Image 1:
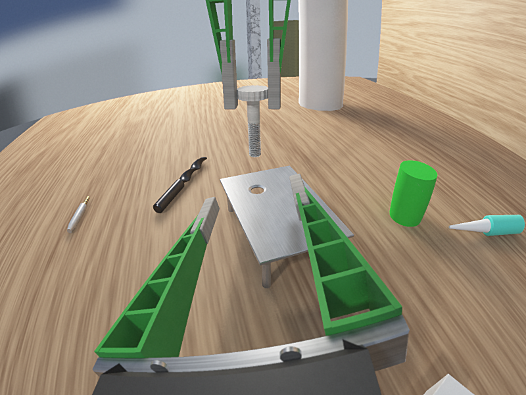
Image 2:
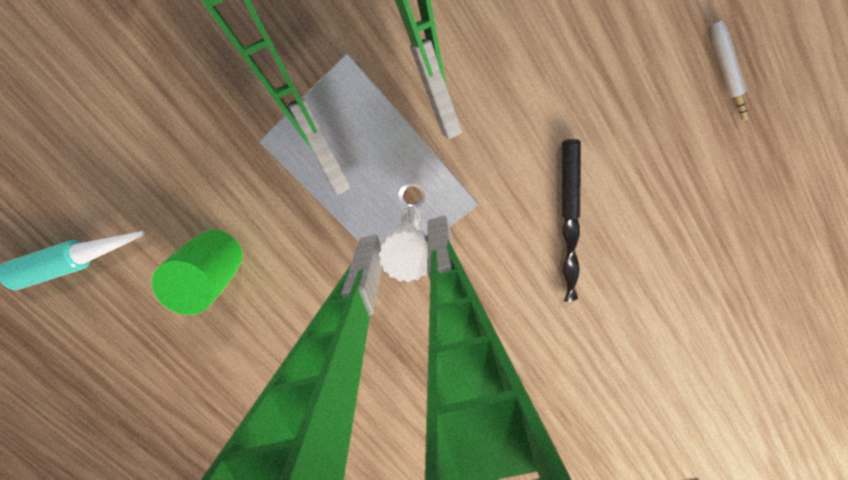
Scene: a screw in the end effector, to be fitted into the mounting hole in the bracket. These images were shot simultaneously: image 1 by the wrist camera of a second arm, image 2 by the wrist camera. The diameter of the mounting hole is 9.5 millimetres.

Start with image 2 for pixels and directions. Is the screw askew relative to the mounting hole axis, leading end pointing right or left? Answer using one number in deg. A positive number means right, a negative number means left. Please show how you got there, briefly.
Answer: Leading end at (410, 214)
30 mm back along its center line: (408, 241)
If it were straight, that would be at (408, 241)
The difference has a component of 0.0 px left
At about 2.68 px/mm, that's 0.0 / 2.68 = 0.0 mm
Its back end leans asin(0.0 / 30) = 0° that way
So: 0

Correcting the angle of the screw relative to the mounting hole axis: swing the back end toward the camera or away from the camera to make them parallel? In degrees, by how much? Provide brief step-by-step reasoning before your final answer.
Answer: If it were straight, the screw would be seen about 20° from end-on
It's seen about 20° from end-on
Its back end leans 20 - 20 = 0°
So: 0°
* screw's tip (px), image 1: (255, 154)
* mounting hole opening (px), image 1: (257, 189)
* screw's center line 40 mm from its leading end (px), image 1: (252, 95)
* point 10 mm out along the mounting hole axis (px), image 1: (256, 176)
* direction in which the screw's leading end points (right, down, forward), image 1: [0.02, 0.83, 0.56]
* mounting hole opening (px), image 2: (412, 196)
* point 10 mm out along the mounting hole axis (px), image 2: (411, 202)
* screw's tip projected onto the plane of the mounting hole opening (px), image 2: (412, 195)
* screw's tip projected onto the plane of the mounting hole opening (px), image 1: (256, 189)
